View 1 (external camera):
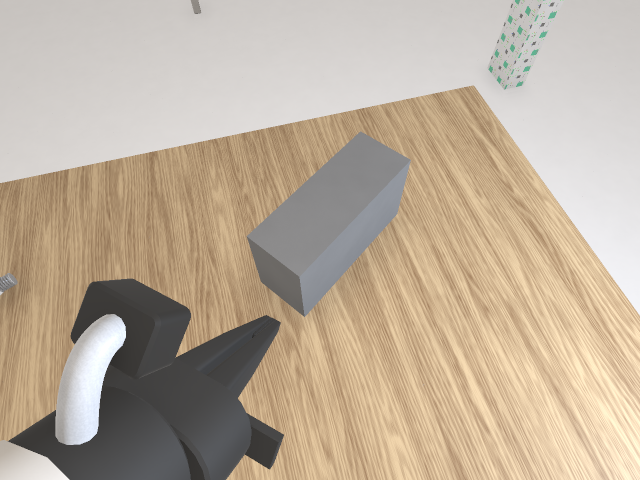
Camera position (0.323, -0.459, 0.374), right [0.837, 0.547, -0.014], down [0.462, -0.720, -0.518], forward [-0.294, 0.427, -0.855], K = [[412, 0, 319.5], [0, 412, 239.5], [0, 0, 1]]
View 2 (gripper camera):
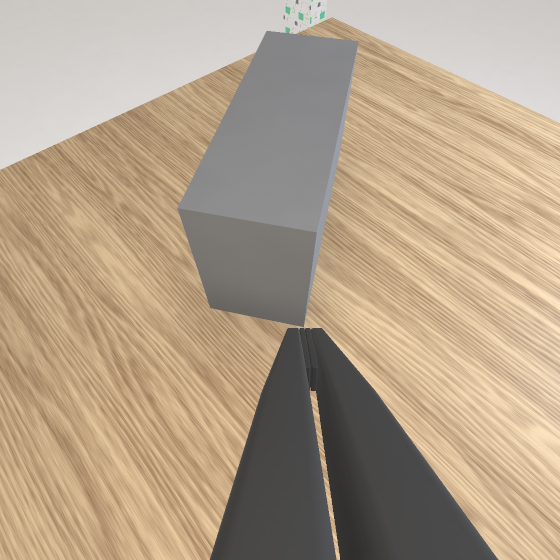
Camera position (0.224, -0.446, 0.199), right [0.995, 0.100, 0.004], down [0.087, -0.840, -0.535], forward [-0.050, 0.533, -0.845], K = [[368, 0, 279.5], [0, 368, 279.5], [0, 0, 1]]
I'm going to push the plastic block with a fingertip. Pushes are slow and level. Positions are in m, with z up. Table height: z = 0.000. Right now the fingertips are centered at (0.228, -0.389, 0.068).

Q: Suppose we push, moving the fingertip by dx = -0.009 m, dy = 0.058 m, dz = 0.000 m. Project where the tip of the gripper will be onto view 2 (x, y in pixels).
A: (293, 222)

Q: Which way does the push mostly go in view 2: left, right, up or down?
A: up

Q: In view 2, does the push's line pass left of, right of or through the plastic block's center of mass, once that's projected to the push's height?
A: Through it

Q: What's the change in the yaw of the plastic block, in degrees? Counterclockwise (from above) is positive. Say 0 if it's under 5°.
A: 0

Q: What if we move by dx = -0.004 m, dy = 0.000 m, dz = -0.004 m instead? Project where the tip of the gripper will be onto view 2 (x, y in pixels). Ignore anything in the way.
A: (293, 340)

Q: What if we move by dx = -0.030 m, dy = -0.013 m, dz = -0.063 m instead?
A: (237, 405)
